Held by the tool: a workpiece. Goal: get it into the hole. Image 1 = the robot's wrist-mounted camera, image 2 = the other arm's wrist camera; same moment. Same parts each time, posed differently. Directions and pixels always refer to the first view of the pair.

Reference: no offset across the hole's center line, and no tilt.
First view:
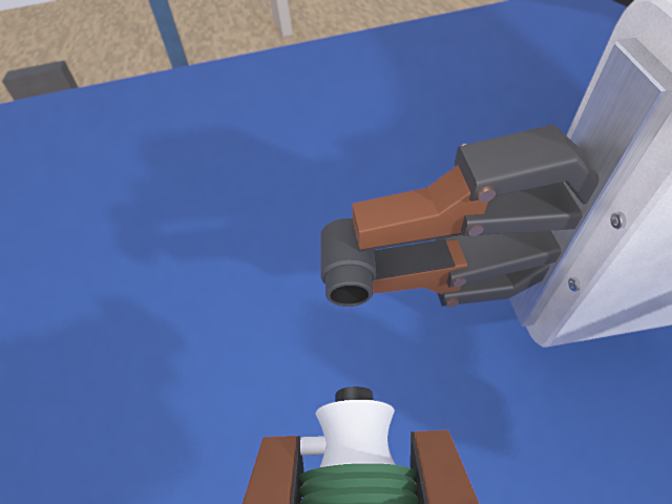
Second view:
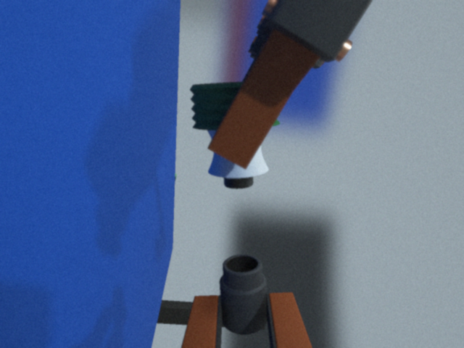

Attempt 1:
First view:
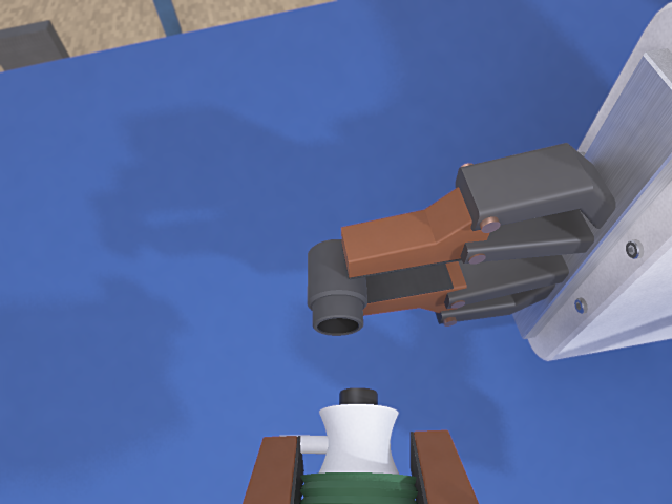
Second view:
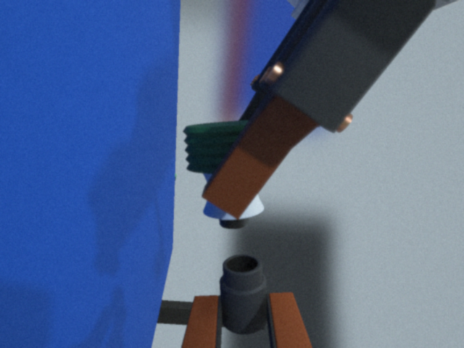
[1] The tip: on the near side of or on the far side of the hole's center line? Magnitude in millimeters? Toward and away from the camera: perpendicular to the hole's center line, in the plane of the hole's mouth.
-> Far side, 2.0 mm
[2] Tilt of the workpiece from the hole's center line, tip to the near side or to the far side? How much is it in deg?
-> Near side, 1°
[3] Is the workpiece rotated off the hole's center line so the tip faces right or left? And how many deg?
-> Right, 3°
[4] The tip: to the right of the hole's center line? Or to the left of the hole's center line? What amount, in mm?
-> Right, 4.7 mm
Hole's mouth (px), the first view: (338, 326)
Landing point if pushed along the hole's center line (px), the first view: (355, 328)
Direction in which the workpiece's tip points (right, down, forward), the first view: [0.02, -0.86, 0.51]
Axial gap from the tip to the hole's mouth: 17.8 mm

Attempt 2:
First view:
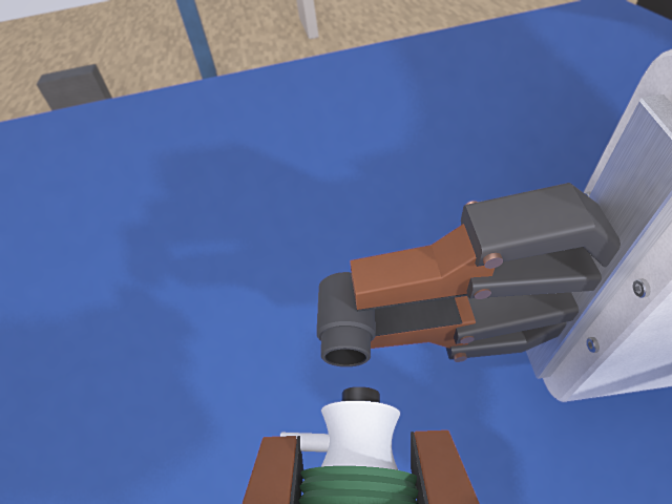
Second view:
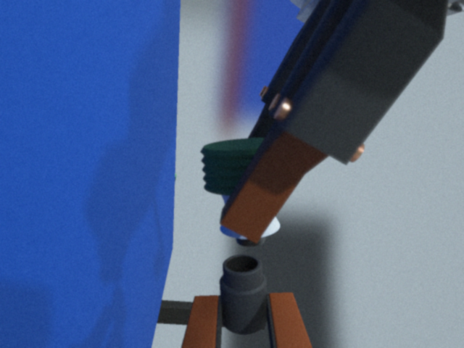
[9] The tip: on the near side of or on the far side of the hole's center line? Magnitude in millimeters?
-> Near side, 3.5 mm
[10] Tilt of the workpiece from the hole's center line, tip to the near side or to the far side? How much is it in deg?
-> Near side, 2°
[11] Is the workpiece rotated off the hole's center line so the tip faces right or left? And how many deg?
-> Right, 2°
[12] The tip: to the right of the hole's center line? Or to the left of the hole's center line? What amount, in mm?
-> Right, 4.2 mm
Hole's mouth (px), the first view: (345, 357)
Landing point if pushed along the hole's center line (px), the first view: (360, 352)
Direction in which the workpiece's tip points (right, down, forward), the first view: [0.05, -0.83, 0.56]
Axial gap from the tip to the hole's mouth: 11.3 mm
